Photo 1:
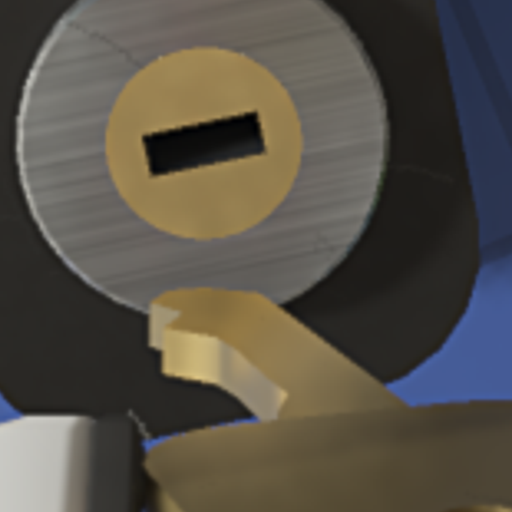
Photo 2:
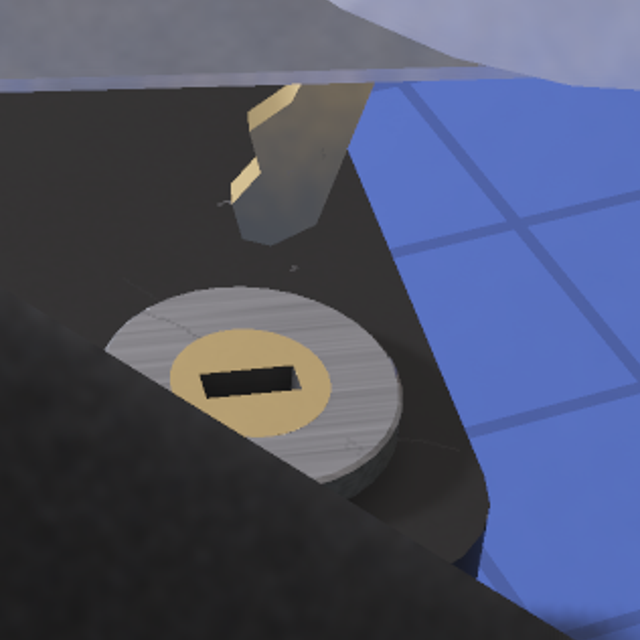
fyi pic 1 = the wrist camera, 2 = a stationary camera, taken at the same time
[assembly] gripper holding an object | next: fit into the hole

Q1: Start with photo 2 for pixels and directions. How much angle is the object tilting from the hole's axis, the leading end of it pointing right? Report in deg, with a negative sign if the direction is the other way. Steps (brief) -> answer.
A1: Leading end at (255, 232)
10 mm back along its center line: (295, 132)
If it were straight, that would be at (265, 133)
The difference has a component of 30.1 px right
At about 12.76 px/mm, that's 30.1 / 12.76 = 2.4 mm
Its tail end leans asin(2.4 / 10) = 14° that way, so its leading end points left
=> -14

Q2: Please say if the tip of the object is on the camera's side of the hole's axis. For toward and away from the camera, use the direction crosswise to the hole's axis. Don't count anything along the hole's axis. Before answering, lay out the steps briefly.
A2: Photo 2: leading end at (255, 232), hole at (250, 382)
Photo 1: leading end at (186, 310), hole at (204, 144)
Let g be the gap along the axis, d the offset away from photo 2's camera, and s the offset to the right in photo 2
s ≈ -0.8 mm
In photo 2 it looks 12.0 mm out along the axis: 0.75 g + 0.66 d = 12.0
In photo 1 it looks 10.5 mm out along the axis: 0.22 g - 0.97 d + 0.11 s = 10.5
Solving: g = 21.3 mm, d = -6.1 mm
=> Yes

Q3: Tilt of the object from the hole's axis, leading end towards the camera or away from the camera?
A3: Towards

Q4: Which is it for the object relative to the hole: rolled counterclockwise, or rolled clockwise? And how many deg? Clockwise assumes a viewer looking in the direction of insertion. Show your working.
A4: Across its leading end, its midline runs from (241, 229) to (270, 236)
Matched to the hole, that would run from (241, 230) to (269, 234)
So it's rolled about 11° clockwise
=> 11 deg clockwise

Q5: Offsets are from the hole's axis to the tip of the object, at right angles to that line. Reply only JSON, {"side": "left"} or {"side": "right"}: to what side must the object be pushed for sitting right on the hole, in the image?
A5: {"side": "right"}

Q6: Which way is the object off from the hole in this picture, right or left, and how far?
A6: Left, 0.8 mm
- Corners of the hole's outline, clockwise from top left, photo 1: (141, 134), (257, 110), (266, 153), (150, 177)
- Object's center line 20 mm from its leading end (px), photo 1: (273, 384)
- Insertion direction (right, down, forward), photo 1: [-0.08, -0.18, 0.98]
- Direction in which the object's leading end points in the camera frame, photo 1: [-0.32, -0.11, 0.94]
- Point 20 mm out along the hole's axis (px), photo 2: (268, 201)
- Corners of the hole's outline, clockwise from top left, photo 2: (198, 374), (293, 365), (302, 389), (206, 399)
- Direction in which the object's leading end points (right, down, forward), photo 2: [-0.30, 0.78, 0.55]
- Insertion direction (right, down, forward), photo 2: [-0.06, 0.77, 0.63]
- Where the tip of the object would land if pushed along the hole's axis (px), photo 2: (236, 428)
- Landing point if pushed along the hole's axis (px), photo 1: (186, 225)
